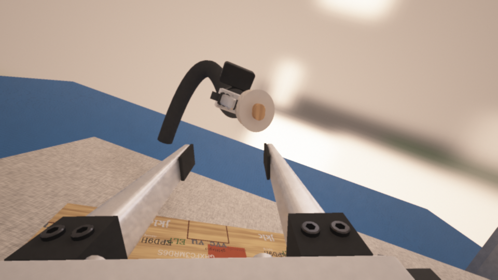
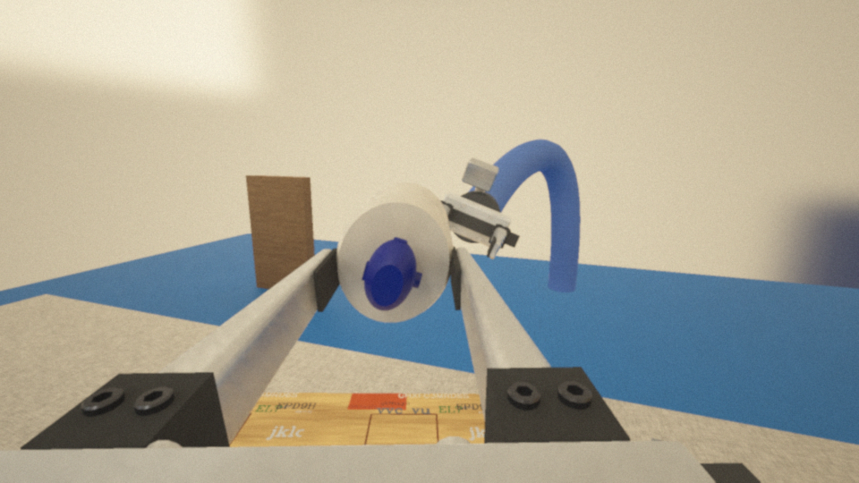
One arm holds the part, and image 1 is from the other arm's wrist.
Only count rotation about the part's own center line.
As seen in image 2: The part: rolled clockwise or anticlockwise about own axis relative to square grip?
Clockwise
